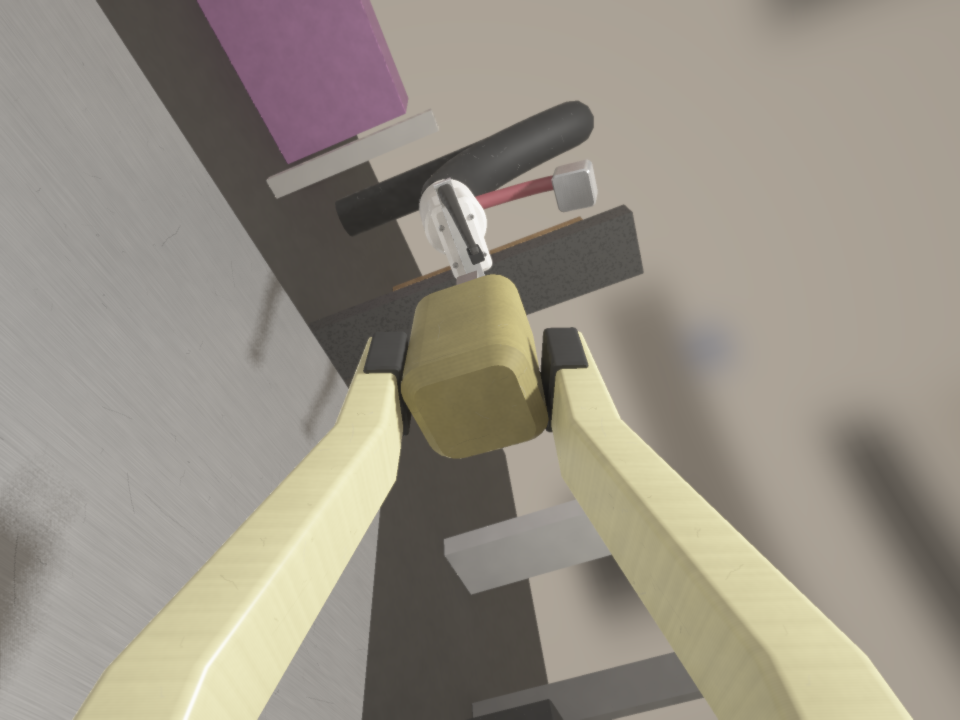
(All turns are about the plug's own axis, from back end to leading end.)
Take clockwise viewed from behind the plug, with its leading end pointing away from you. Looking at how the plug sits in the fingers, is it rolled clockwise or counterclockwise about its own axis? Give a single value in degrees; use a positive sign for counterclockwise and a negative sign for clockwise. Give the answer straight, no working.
19
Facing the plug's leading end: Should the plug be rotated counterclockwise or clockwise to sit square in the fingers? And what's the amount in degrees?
19° counterclockwise
